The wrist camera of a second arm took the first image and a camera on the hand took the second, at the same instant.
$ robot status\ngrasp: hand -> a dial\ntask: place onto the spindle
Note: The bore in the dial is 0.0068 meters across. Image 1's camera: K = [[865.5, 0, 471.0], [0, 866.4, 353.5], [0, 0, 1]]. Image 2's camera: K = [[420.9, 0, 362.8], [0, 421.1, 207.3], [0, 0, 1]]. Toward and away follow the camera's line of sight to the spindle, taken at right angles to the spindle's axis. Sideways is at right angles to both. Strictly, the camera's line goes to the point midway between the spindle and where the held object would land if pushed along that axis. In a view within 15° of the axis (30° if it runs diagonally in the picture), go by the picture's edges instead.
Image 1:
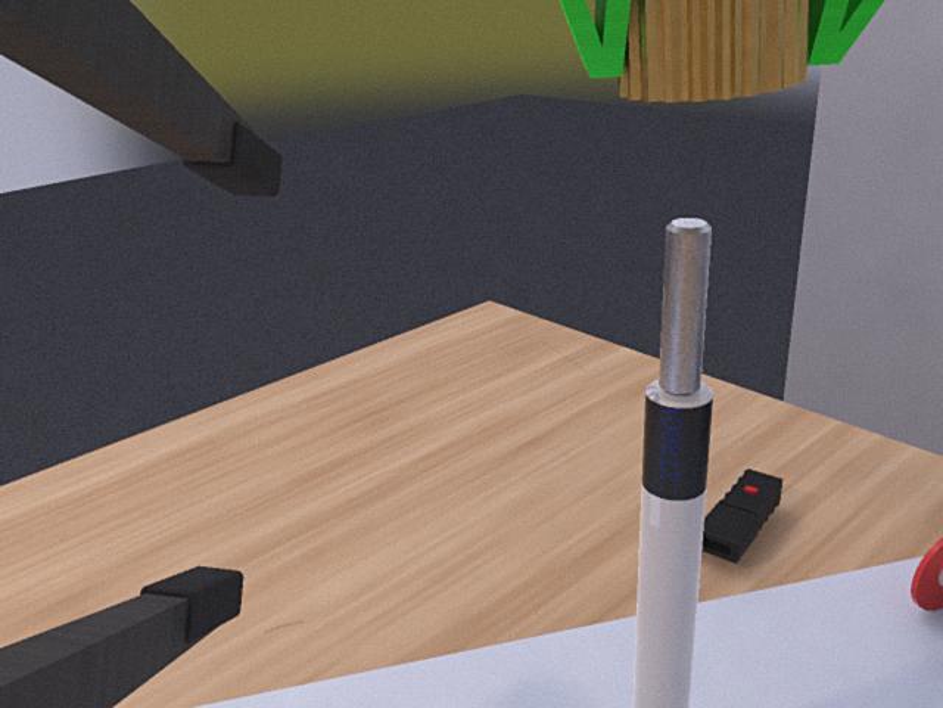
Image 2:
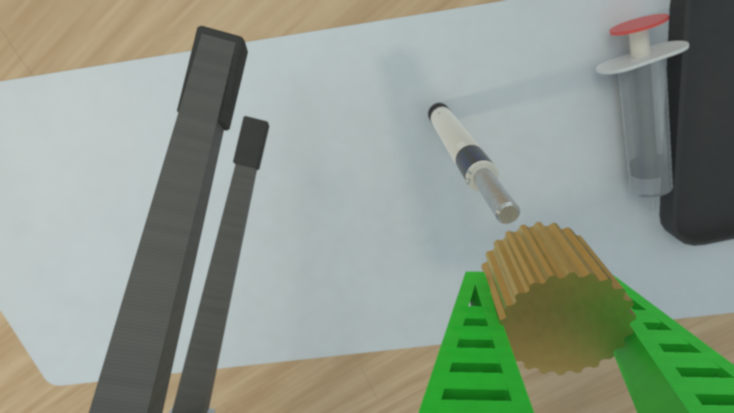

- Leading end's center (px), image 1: (710,85)
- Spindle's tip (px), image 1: (689,222)
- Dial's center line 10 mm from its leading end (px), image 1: (709,4)
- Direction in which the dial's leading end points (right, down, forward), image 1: [0.12, 0.90, 0.41]
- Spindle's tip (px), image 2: (508,214)
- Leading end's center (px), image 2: (535,269)
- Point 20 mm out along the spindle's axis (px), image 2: (536,254)
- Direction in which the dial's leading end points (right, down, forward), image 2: [0.07, -0.42, 0.90]
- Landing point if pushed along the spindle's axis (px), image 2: (508,227)
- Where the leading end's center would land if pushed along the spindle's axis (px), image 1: (700,230)

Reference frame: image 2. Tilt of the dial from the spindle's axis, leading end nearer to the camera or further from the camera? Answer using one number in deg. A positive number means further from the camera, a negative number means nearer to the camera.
3

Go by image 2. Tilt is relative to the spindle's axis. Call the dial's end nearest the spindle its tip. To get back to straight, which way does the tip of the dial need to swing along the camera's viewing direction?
Toward the camera

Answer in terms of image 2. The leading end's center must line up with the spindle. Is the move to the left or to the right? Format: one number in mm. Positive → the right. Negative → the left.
2.0

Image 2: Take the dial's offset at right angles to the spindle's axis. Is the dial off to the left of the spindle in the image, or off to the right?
It's off to the left.

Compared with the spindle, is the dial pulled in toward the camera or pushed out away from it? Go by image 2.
Pushed out

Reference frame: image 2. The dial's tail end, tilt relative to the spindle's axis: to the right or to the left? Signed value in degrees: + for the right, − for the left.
-3

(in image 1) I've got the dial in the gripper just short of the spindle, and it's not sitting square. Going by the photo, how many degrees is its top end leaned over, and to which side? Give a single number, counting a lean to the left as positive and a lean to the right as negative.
4°

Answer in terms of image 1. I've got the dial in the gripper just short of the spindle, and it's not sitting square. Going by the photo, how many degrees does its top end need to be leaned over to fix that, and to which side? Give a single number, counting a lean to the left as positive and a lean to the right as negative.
-4°

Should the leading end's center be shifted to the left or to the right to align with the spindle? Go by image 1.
Left

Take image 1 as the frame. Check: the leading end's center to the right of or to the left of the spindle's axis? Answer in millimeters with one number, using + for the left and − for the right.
-1.7
